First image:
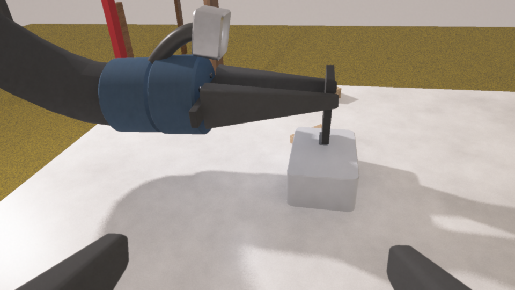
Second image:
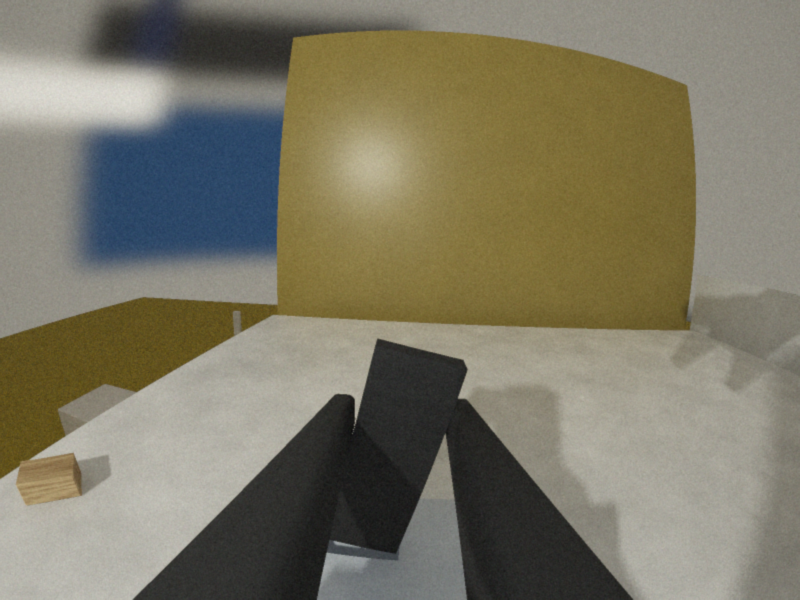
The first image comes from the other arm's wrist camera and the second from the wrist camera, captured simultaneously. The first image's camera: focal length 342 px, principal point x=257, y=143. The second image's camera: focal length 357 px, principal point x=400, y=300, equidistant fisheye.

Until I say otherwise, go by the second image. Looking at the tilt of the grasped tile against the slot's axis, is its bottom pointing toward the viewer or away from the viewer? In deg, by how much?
2° away

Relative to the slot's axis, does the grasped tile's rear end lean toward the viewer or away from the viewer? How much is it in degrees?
2° toward

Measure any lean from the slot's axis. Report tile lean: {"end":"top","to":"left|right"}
{"end":"top","to":"right"}

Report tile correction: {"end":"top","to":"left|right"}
{"end":"top","to":"left"}

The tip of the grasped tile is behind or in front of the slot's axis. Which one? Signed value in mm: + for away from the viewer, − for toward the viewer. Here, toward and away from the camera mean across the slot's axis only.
+1.3

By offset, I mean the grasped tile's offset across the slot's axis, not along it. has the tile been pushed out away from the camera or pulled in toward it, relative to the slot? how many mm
pushed out away from the camera, 1.3 mm

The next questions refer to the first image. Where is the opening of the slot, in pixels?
x=323, y=138

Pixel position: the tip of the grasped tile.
x=325, y=136

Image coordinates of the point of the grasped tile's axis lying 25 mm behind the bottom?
x=326, y=115

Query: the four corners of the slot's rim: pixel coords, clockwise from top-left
x=319, y=132, x=328, y=132, x=327, y=145, x=318, y=144

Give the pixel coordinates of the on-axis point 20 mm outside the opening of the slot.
x=324, y=119

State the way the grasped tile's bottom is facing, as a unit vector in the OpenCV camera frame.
[0.07, 0.73, 0.68]

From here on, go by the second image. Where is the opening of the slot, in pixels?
x=362, y=548

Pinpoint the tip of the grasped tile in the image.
x=362, y=540

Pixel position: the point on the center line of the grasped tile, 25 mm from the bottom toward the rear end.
x=379, y=488

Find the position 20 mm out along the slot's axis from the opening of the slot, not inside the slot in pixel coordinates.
x=360, y=506

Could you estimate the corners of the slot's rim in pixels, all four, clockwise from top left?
x=328, y=535, x=399, y=542, x=398, y=560, x=323, y=552

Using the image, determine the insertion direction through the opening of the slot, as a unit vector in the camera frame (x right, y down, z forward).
[-0.04, 0.98, 0.17]

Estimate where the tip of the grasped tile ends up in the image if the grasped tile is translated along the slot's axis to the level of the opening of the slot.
x=362, y=545

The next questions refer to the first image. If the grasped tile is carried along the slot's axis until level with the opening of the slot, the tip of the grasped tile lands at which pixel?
x=324, y=138
